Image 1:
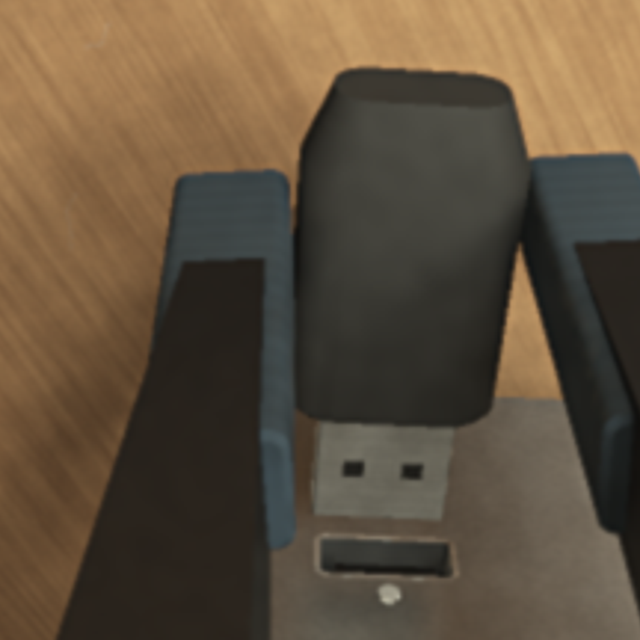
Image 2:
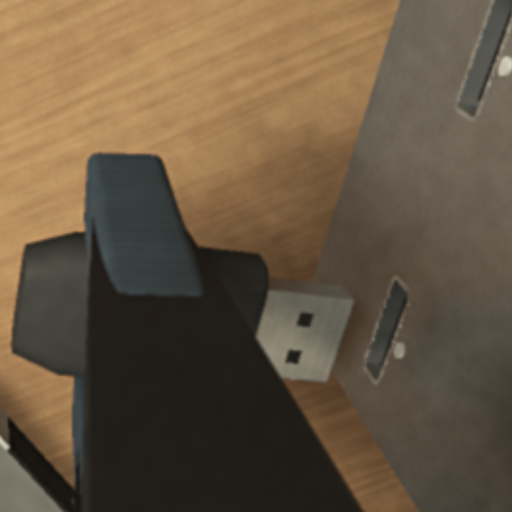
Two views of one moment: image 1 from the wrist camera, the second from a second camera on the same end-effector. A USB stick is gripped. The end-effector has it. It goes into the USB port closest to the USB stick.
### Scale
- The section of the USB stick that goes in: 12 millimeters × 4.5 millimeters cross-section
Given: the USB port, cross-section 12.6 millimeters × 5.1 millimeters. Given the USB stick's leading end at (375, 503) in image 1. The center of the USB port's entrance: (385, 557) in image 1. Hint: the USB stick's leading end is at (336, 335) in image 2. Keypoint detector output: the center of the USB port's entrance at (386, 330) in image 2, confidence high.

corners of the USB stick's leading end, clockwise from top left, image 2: (344, 285), (356, 300), (327, 383), (317, 367)
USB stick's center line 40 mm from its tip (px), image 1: (421, 105)
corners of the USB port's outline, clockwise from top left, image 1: (319, 537), (449, 542), (453, 578), (320, 572)
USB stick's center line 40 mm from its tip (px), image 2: (30, 300)

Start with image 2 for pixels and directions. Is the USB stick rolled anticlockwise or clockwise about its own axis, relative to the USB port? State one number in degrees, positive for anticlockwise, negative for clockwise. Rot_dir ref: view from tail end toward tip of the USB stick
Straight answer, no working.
0
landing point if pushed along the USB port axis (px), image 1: (369, 554)
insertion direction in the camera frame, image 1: [-0.07, 0.81, 0.58]
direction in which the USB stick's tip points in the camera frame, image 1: [-0.07, 0.81, 0.58]
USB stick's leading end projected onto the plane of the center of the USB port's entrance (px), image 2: (381, 340)
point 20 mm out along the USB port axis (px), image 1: (406, 384)
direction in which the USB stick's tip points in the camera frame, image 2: [0.99, 0.09, 0.14]

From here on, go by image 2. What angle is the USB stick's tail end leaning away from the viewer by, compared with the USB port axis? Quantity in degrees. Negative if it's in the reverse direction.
0

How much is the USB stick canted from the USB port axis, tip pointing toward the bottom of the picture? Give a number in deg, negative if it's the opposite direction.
0
